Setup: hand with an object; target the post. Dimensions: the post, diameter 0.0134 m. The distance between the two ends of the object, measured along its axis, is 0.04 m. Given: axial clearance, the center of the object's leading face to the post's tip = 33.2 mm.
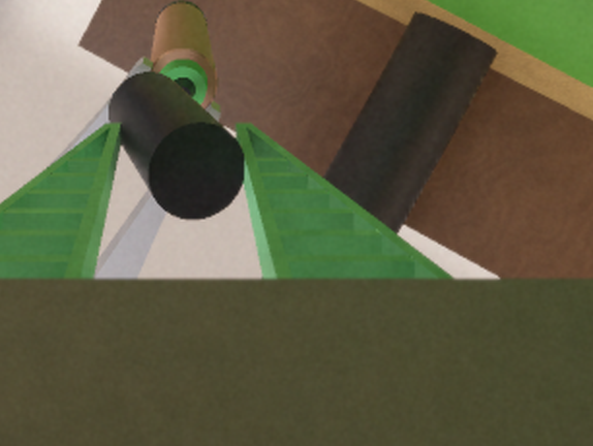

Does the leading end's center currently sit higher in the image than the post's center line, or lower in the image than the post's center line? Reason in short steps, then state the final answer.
Leading end at (147, 110), post at (182, 94)
Gap along the axis ≈ 33.2 mm
Pushed straight on, it lands at (152, 76)
Its miss has a component of 18.2 px up in the image
Scale that way ≈ 3.91 px/mm
Offset = 18.2 / 3.91 = 4.7 mm
Answer: higher

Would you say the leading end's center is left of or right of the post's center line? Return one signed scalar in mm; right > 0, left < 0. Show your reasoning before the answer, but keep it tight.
Leading end at (147, 110), post at (182, 94)
Gap along the axis ≈ 33.2 mm
Pushed straight on, it lands at (152, 76)
Its miss has a component of 30.7 px left
Scale that way ≈ 4.0 px/mm
Offset = 30.7 / 4.0 = 7.7 mm
Answer: -7.7

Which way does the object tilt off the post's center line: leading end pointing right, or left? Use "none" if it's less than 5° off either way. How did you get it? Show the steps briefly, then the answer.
Leading end at (147, 110)
30 mm back along its center line: (182, 152)
If it were straight, that would be at (141, 154)
The difference has a component of 40.7 px right
At about 5.64 px/mm, that's 40.7 / 5.64 = 7.2 mm
Its tail end leans asin(7.2 / 30) = 14° that way, so its leading end points left
Answer: left

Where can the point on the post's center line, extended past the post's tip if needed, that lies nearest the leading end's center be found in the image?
(183, 131)
